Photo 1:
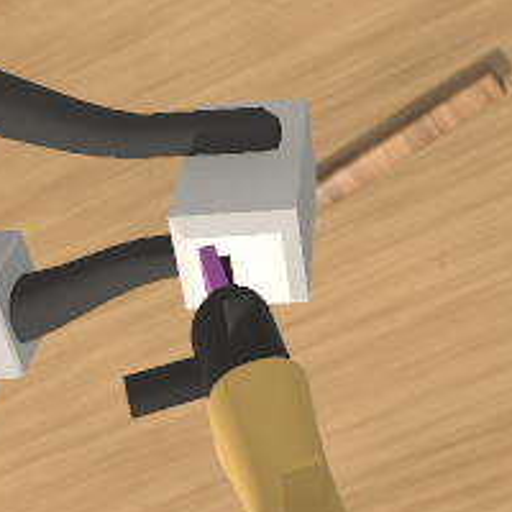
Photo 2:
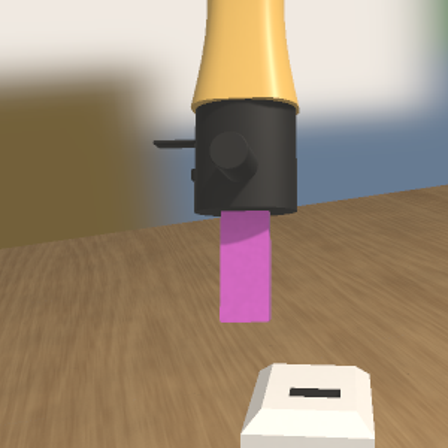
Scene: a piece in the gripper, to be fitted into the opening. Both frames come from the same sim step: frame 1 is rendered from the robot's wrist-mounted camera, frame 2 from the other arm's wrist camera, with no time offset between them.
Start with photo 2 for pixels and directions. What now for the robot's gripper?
Tilt the piece's rear end 19° towards the camera, pivoting on its tip. Shift the piece 7.8 mm right and 1.1 mm towards the camera. Then push it straight in.
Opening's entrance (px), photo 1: (224, 274)
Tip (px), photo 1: (209, 265)
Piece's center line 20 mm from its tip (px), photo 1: (251, 384)
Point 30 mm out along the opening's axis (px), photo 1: (187, 481)
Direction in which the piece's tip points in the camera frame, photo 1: [-0.34, -0.40, 0.85]
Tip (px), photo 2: (245, 322)
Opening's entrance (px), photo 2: (315, 392)
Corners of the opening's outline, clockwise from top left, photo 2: (290, 387), (340, 389), (340, 398), (288, 396)
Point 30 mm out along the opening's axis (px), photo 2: (318, 124)
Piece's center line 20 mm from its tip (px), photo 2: (245, 147)
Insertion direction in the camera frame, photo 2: [-0.01, 0.99, 0.16]
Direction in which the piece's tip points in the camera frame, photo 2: [0.02, 0.99, -0.17]
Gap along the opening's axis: 8.0 mm
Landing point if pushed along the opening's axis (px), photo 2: (246, 389)
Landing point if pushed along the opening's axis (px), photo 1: (217, 221)
